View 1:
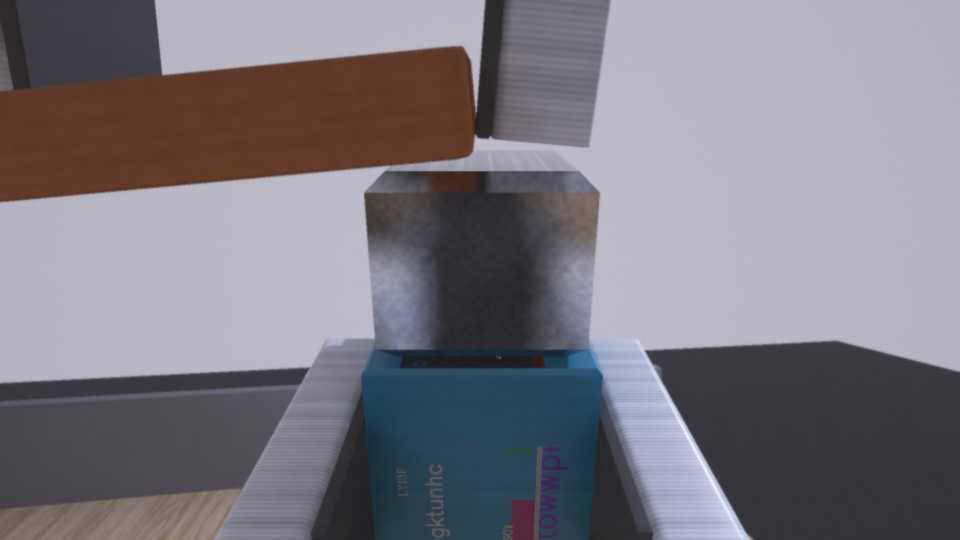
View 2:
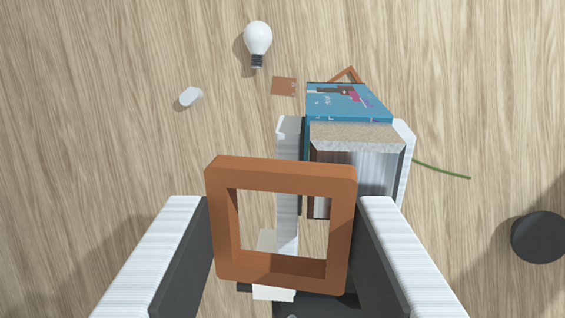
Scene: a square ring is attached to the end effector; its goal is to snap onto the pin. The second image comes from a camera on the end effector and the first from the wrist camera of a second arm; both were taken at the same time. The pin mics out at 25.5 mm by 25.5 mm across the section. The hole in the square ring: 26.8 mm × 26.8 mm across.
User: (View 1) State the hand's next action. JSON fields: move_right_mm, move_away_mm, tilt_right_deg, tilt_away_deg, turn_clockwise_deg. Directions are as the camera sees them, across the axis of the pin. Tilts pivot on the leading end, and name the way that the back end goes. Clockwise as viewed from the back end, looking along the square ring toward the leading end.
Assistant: {"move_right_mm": 20.9, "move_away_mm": 7.0, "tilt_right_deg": 5, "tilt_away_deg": 0, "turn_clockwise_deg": 0}
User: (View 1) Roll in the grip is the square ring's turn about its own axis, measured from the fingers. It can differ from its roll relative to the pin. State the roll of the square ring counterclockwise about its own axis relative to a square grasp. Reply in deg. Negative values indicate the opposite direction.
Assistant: 0
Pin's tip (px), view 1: [481, 159]
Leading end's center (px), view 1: [303, 150]
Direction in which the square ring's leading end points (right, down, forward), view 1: [0.09, 0.93, 0.35]
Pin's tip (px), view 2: [353, 187]
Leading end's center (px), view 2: [282, 218]
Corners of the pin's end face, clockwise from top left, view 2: [317, 150], [399, 153], [387, 221], [313, 217]
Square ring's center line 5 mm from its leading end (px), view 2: [279, 229]
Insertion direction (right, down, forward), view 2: [0.08, -0.41, 0.91]
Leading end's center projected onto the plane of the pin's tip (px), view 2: [283, 214]
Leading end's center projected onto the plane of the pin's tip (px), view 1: [305, 170]
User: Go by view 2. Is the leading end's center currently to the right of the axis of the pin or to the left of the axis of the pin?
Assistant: Left
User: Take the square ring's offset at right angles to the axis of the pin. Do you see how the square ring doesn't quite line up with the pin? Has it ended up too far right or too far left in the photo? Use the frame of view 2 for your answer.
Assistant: It's ended up too far left.
